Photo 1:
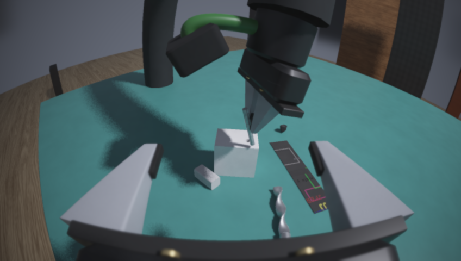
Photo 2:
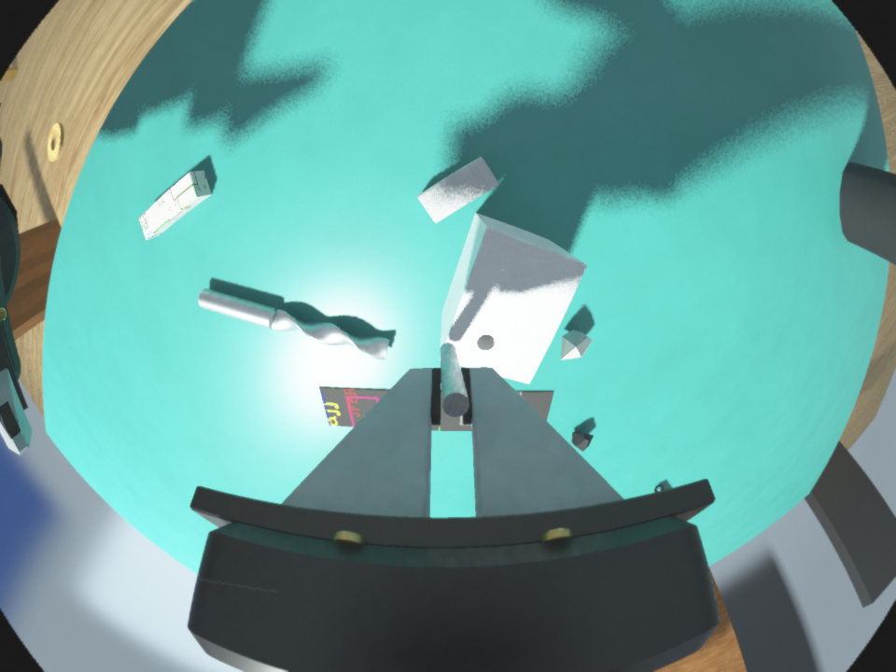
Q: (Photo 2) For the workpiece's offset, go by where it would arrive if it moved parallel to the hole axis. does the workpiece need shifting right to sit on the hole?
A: yes

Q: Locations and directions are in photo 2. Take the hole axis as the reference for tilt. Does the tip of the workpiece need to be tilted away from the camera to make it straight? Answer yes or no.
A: no

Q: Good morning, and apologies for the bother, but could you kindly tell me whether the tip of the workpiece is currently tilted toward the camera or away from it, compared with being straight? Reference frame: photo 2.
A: Away

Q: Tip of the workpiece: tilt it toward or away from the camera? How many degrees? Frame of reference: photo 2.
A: Toward, 15°

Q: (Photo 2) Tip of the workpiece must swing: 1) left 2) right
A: 2
